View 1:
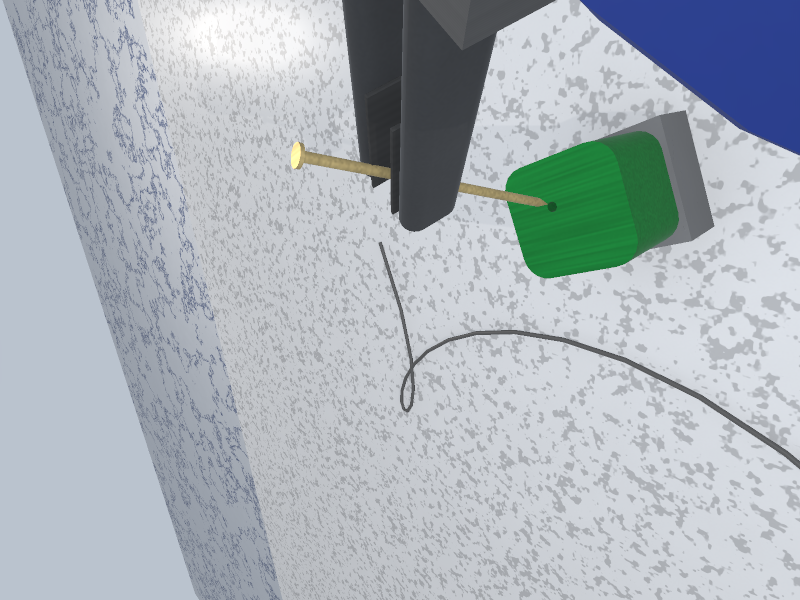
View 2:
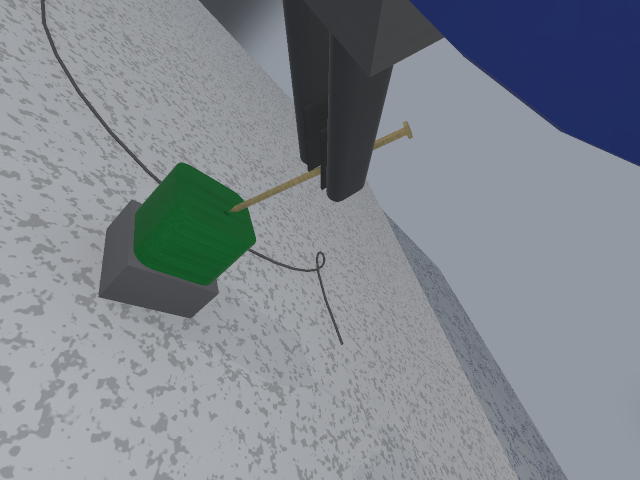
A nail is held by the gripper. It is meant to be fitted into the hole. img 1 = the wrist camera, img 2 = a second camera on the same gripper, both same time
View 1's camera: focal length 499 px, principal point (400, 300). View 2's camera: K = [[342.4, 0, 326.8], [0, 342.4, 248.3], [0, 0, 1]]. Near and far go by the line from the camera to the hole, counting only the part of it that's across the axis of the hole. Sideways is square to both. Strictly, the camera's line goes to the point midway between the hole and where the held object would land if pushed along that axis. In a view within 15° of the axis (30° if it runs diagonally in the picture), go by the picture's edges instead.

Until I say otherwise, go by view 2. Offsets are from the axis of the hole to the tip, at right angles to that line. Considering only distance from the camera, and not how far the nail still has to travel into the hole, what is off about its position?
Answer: It is too close to the camera
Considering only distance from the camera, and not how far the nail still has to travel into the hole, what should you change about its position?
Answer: Move it farther from the camera
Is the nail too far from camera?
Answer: No
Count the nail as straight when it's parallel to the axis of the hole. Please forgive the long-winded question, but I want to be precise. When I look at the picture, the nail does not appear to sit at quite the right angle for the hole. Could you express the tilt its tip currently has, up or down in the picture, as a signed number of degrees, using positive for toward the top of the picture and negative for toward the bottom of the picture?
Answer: +15°
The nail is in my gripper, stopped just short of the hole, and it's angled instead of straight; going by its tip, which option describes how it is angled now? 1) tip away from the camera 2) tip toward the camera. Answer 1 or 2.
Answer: 1
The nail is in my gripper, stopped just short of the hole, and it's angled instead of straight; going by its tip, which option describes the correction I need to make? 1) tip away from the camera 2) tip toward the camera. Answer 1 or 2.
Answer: 2
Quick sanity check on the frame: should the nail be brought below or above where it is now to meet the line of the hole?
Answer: Above
